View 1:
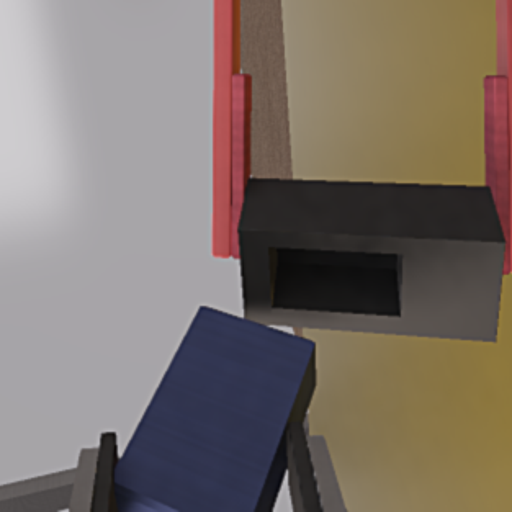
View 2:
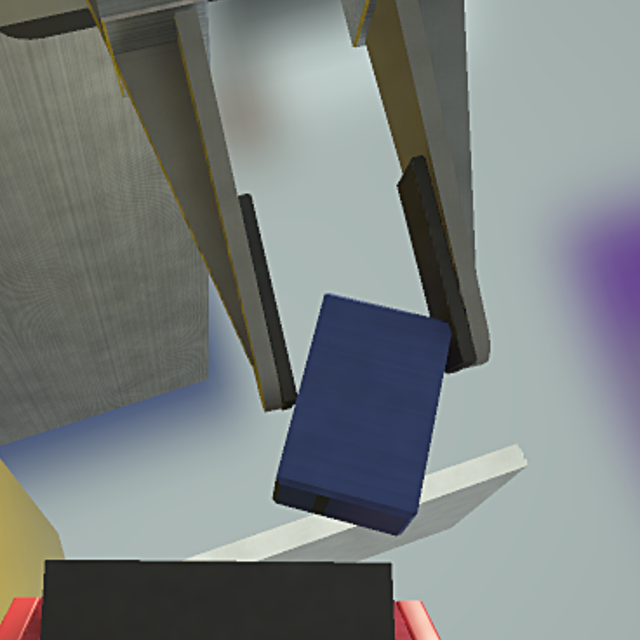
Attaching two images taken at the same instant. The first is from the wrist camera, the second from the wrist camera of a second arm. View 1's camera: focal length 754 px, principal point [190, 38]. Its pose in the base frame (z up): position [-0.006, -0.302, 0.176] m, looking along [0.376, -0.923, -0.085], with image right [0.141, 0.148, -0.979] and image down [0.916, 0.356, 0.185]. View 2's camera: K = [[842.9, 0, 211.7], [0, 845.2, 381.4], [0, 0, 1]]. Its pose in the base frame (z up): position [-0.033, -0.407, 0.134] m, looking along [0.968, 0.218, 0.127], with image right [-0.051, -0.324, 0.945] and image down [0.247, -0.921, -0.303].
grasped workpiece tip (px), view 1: [259, 341]
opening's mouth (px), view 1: [334, 282]
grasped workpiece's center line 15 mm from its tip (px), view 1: [226, 418]
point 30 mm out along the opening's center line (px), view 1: [331, 427]
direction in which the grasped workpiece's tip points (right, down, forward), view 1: [0.42, -0.53, 0.73]
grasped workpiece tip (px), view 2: [339, 510]
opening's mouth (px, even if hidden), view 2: [256, 564]
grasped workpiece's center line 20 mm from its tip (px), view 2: [366, 394]
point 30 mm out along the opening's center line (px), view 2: [256, 360]
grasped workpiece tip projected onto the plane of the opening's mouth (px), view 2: [341, 567]
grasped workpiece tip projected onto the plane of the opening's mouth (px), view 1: [264, 306]
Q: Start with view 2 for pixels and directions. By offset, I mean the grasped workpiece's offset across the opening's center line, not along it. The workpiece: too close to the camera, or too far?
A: Too far
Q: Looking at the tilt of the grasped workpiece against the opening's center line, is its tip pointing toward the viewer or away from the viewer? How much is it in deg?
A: 11 degrees toward
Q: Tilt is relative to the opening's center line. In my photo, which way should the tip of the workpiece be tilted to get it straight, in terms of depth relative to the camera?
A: Away from the camera
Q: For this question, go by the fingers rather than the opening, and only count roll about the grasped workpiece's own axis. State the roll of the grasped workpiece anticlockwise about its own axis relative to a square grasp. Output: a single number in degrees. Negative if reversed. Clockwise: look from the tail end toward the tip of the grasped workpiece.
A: 5
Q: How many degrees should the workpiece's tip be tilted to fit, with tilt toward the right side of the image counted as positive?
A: 14°
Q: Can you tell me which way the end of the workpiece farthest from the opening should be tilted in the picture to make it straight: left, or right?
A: Left
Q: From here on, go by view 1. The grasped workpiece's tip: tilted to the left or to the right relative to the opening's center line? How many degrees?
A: 14 degrees right
